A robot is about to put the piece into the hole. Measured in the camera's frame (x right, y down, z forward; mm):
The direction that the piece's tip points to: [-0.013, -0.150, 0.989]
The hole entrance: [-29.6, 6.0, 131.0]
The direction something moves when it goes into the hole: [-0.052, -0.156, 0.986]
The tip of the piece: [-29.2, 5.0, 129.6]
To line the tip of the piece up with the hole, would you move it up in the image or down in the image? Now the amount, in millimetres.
down, 1 mm
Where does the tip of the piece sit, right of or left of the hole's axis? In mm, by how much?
0 mm
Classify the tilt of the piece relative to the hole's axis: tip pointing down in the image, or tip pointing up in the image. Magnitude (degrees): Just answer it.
0 degrees
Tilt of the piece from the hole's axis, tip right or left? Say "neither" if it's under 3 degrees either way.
neither
